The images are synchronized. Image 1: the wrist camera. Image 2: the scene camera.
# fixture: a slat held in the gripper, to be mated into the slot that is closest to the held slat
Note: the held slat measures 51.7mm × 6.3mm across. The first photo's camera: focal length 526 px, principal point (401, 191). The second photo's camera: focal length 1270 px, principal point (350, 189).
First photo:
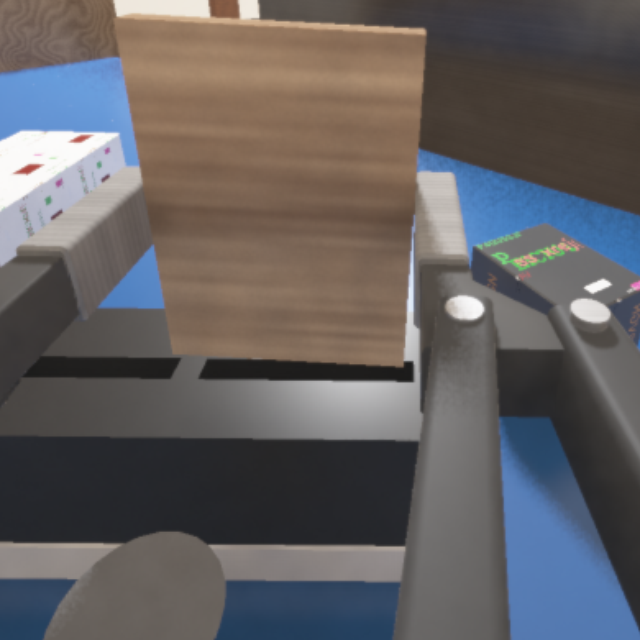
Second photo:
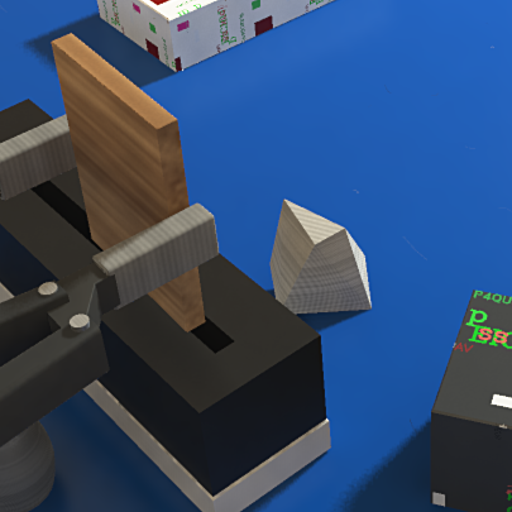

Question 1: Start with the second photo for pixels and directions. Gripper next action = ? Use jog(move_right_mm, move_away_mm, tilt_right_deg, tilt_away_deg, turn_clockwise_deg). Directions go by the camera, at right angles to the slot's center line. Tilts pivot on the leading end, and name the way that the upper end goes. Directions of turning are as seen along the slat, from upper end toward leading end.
jog(6.5, 0.7, 0, 2, -2)
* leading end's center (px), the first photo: (291, 351)
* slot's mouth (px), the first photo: (308, 370)
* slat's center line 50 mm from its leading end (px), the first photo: (280, 146)
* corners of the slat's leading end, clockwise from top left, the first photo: (184, 335), (404, 347), (403, 367), (172, 354)
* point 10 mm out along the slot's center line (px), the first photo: (306, 338)
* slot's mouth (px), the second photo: (172, 301)
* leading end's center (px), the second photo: (146, 279)
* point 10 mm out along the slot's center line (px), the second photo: (168, 277)
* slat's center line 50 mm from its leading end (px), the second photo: (123, 146)
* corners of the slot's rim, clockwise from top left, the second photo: (115, 264), (134, 254), (234, 341), (215, 353)
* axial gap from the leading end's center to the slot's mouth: 11.4 mm
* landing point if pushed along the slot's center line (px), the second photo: (151, 307)
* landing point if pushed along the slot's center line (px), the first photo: (294, 388)
